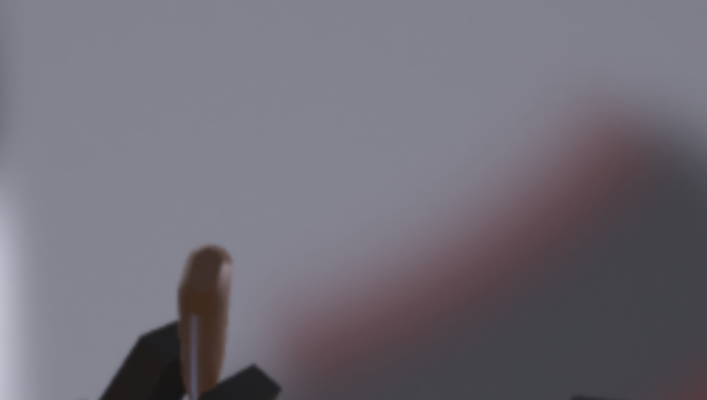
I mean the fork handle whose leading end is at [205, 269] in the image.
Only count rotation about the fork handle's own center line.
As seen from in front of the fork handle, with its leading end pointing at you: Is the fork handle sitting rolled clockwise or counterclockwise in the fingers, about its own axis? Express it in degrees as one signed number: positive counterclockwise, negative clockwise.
29

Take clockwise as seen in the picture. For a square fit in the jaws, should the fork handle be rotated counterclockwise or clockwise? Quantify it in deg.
29 deg clockwise

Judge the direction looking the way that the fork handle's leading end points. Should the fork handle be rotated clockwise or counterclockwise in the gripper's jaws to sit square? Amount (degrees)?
29 deg counterclockwise
